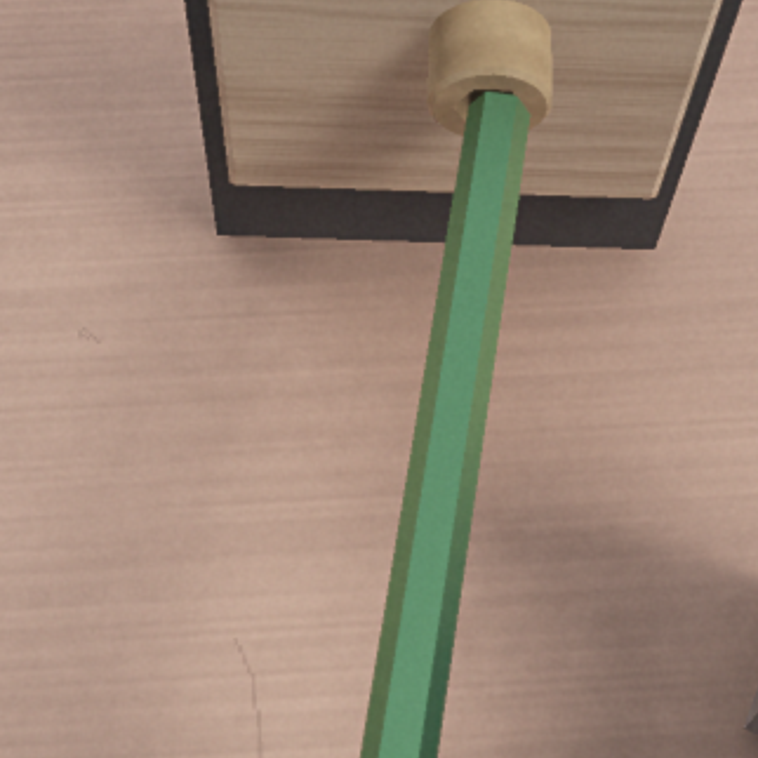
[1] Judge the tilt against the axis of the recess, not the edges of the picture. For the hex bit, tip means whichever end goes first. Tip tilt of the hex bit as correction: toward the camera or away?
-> As correction, the tip should be tilted 2° toward the camera.

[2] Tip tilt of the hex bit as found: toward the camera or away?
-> As found, the tip is tilted 2° away from the camera.

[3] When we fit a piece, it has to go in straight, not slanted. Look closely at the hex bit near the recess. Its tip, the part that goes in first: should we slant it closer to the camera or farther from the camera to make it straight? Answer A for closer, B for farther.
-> A

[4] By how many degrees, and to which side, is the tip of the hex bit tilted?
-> 8° to the right

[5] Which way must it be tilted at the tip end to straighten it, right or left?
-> left

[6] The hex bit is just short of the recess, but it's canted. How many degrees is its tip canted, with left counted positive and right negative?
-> -8°

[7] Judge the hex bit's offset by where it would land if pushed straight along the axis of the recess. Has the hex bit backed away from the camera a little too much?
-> No

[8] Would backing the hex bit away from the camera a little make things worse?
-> No

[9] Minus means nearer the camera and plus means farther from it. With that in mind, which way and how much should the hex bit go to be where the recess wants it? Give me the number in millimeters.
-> +2 mm

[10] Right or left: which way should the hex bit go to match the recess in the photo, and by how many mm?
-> Left, 1 mm

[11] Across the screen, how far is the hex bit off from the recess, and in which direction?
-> 1 mm to the right

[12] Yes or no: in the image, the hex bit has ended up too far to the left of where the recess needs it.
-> No
